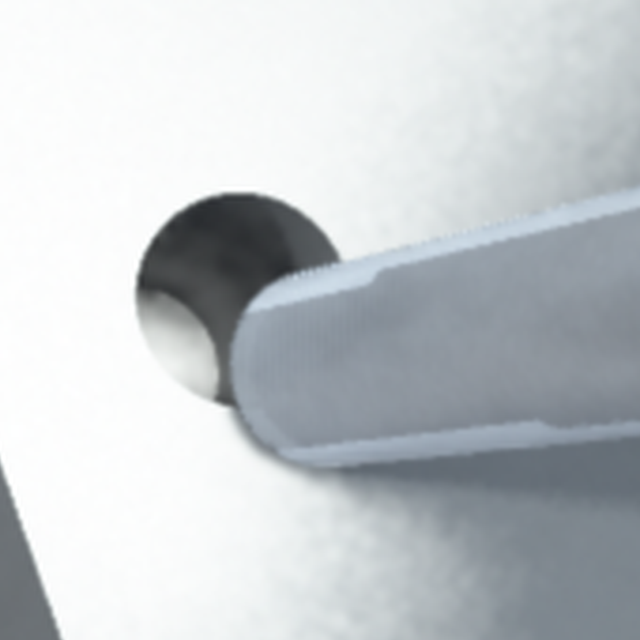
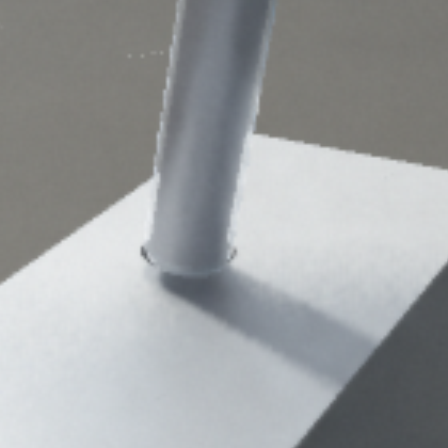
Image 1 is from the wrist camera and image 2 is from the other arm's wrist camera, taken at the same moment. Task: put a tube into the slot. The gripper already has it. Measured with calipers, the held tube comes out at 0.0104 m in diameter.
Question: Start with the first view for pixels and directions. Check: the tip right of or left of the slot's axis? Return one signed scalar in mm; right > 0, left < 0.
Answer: 3.5
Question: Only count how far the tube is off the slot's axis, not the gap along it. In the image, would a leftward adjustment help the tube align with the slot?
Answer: Yes
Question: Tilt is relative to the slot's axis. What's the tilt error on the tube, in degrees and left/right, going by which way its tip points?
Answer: 11.0° left
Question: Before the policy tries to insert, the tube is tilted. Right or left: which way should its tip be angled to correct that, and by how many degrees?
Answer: Right, 11.0 degrees
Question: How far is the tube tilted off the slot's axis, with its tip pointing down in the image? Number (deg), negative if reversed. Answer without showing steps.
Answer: -0.8
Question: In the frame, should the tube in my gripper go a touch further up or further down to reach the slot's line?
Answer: up
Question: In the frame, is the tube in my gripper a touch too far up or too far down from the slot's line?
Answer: down
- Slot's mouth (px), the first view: [243, 299]
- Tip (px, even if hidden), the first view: [316, 370]
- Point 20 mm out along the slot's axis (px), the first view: [315, 253]
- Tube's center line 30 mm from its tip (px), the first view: [571, 325]
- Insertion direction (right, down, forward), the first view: [-0.32, 0.01, 0.95]
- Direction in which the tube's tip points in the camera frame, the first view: [-0.49, -0.01, 0.87]
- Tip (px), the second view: [186, 254]
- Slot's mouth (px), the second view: [188, 251]
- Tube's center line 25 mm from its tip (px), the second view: [217, 64]
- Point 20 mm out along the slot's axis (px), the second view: [190, 94]
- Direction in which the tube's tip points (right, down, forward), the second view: [-0.14, 0.87, 0.48]
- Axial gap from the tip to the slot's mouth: 2.0 mm
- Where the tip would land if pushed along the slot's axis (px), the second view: [186, 269]
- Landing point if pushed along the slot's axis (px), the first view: [309, 373]
